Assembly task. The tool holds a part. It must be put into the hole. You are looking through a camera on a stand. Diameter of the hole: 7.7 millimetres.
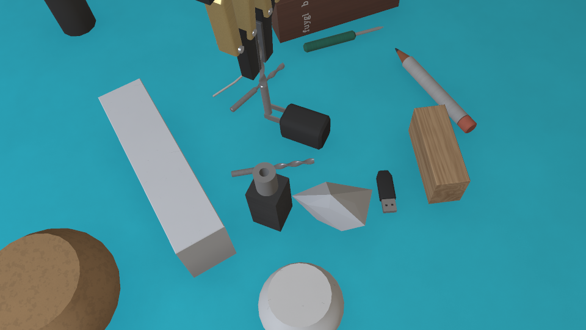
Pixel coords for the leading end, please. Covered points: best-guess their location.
(268, 112)
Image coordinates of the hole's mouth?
(264, 172)
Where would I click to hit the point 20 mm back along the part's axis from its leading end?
(265, 97)
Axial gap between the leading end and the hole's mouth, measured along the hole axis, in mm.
19.1 mm
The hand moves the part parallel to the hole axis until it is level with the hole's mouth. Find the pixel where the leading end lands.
(270, 126)
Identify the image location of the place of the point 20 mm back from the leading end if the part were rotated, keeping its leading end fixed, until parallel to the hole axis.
(265, 96)
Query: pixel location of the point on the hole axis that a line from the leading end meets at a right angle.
(261, 159)
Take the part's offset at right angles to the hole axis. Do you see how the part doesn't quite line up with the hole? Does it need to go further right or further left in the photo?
It needs to go further left.
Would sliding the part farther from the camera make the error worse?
Yes
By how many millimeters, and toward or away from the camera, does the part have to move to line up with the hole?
40.9 mm toward the camera.
